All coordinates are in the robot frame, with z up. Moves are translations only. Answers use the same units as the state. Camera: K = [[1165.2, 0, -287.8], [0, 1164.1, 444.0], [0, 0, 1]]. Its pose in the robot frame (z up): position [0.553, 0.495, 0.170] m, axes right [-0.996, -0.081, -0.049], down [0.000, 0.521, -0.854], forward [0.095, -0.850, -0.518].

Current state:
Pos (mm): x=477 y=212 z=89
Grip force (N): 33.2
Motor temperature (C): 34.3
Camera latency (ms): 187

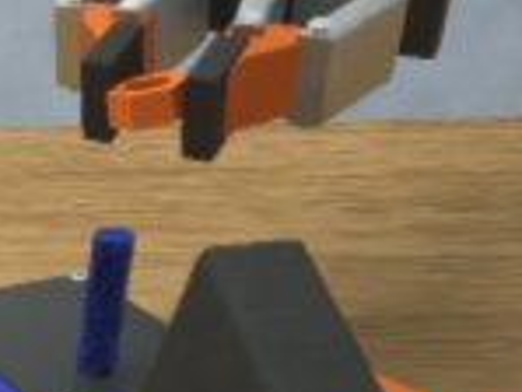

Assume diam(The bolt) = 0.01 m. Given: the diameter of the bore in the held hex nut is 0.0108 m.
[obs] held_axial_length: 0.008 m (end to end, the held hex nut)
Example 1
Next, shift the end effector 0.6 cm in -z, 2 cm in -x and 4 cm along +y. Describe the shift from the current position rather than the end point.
x=-20 y=40 z=-6
